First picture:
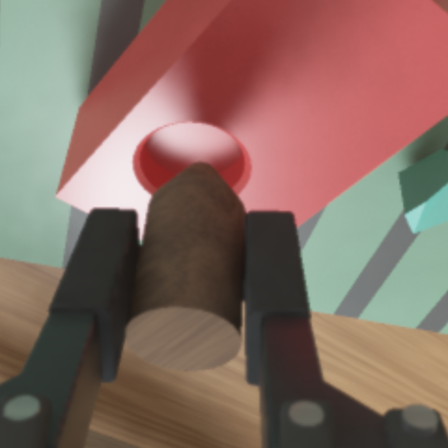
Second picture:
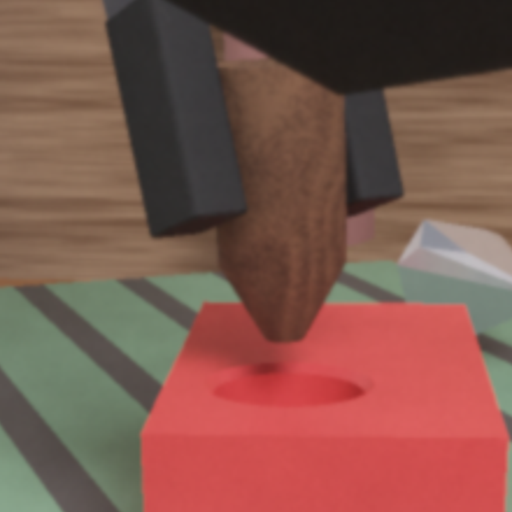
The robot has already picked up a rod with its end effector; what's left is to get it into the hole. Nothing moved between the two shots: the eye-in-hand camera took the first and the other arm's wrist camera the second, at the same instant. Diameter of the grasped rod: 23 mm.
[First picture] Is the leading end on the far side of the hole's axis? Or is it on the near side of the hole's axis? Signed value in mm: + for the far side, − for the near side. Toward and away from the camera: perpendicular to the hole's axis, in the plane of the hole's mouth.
-5.3
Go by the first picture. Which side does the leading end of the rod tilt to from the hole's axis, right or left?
Right
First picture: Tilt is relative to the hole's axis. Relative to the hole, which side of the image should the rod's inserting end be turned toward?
Left
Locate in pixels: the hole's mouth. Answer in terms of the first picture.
(191, 168)
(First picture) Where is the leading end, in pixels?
(201, 172)
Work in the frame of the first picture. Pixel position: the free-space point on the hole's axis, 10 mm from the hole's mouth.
(189, 196)
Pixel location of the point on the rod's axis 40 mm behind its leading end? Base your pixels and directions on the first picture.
(186, 308)
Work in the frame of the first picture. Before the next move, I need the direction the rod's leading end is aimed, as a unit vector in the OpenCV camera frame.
[0.05, -0.73, 0.69]
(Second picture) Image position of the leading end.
(284, 338)
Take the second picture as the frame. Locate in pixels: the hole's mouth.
(289, 383)
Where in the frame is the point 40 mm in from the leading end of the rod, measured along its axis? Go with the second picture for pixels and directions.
(277, 110)
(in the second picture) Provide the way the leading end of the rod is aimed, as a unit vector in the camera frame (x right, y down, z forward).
[0.02, 0.93, 0.37]
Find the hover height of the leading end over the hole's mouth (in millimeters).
6.9 mm
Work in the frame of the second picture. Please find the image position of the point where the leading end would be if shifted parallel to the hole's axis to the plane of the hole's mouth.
(285, 375)
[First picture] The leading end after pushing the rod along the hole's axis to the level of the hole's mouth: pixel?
(202, 153)
